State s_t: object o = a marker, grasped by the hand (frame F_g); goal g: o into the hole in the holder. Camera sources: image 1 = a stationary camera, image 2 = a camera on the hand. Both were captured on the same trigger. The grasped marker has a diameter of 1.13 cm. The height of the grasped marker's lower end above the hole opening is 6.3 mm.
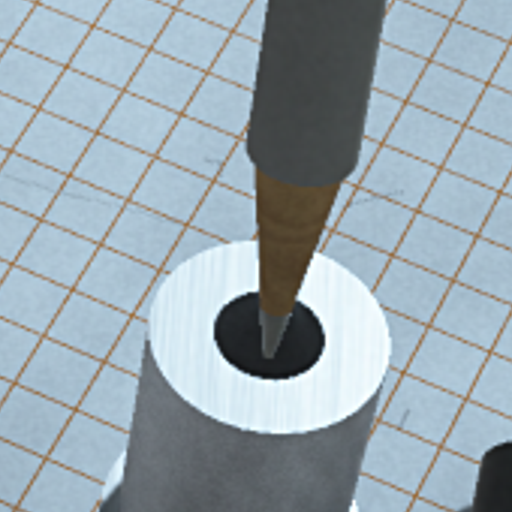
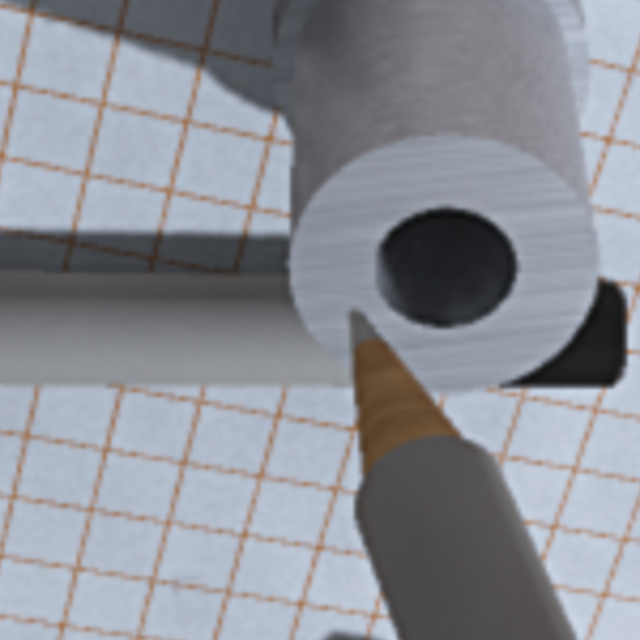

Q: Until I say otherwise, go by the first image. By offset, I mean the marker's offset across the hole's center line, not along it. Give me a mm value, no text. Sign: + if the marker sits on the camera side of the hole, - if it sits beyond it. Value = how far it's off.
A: 7.6

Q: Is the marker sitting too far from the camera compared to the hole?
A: No

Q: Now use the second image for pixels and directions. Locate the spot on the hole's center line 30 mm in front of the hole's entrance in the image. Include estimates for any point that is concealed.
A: (459, 483)

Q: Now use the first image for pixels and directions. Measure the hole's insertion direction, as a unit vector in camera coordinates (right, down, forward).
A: [-0.06, 0.60, 0.80]

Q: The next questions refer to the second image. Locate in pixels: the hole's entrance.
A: (445, 268)

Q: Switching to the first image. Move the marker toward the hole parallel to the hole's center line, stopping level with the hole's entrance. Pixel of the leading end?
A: (260, 390)

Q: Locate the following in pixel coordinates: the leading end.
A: (268, 354)

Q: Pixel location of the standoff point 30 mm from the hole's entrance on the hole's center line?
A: (308, 152)

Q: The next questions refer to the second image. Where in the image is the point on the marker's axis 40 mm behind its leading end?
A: (473, 605)

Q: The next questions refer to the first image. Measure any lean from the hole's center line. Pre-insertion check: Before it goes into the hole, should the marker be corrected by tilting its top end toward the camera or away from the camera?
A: Its top end should be tilted 11° toward the camera.

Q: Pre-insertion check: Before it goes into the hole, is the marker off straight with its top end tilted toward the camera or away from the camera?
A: Its top end is tilted 11° away from the camera.

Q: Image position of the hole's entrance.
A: (269, 335)

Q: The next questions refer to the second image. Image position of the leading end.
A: (354, 314)

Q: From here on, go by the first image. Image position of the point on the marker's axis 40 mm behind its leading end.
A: (320, 43)

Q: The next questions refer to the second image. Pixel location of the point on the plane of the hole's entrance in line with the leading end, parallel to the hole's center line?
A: (354, 272)

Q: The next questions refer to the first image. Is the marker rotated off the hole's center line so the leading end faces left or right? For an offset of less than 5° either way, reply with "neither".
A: neither

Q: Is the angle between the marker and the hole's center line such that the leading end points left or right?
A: Right

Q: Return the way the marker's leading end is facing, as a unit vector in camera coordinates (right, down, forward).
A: [-0.07, 0.75, 0.66]
